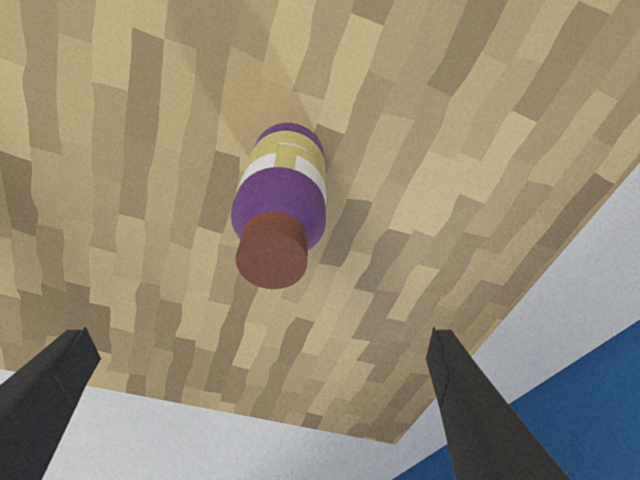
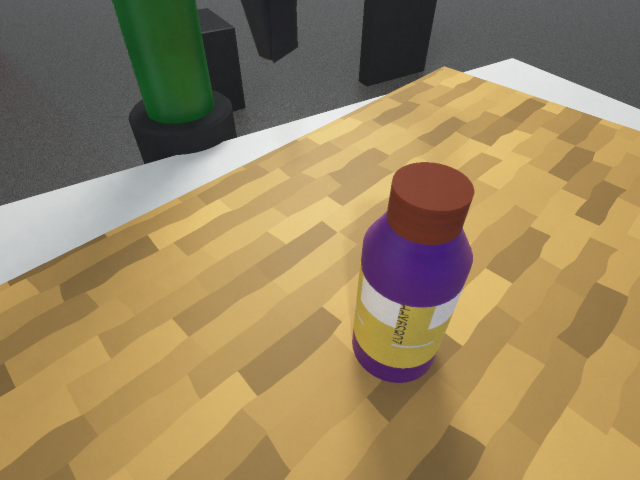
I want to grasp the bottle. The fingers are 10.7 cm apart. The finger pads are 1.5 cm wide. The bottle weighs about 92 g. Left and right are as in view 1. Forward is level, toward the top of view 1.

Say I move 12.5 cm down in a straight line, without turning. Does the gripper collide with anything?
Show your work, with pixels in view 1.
Path of the gripper's tip: (261, 343) to (288, 175)
Height above the table: 14.0 cm to 1.5 cm
Nothing is in the way.
Answer: No
